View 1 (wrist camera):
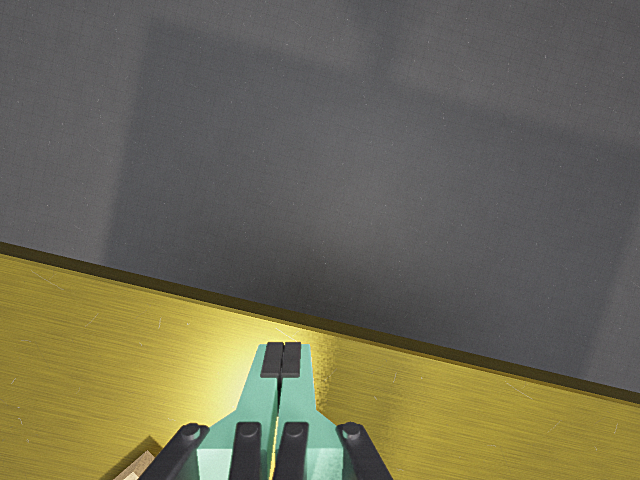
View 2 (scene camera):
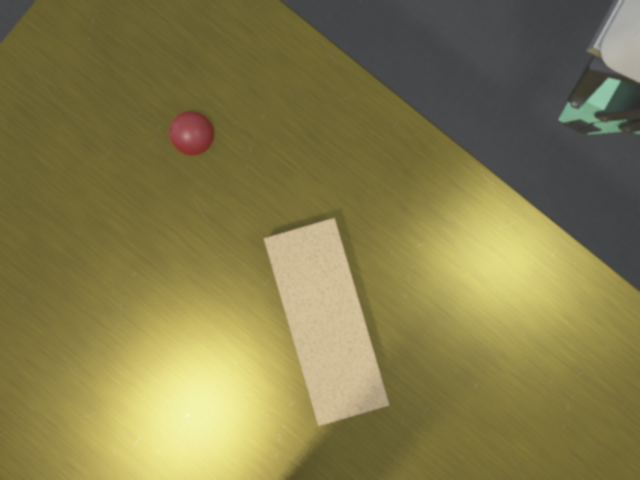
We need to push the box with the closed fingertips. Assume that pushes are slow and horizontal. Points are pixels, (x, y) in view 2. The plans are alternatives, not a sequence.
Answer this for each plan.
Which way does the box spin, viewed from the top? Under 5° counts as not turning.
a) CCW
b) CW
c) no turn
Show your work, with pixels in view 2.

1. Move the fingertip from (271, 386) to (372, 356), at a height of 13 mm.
Center of mass: (326, 319)
Looking along the push, its line passes 37 mm right of the center of mass.
Pushing on the right turns it counterclockwise.
Answer: a

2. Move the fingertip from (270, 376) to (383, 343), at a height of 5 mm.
Center of mass: (326, 319)
Looking along the push, its line passes 31 mm right of the center of mass.
Pushing on the right turns it counterclockwise.
Answer: a

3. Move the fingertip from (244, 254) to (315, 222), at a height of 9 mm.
Center of mass: (326, 319)
Looking along the push, its line passes 72 mm left of the center of mass.
Pushing on the left turns it clockwise.
Answer: b

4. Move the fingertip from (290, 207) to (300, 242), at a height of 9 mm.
Center of mass: (326, 319)
Looking along the push, its line passes 2 mm right of the center of mass.
That leaves almost no lever to turn it.
Answer: c

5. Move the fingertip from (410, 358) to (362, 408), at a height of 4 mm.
Center of mass: (326, 319)
Looking along the push, its line passes 69 mm left of the center of mass.
Pushing on the left turns it clockwise.
Answer: b
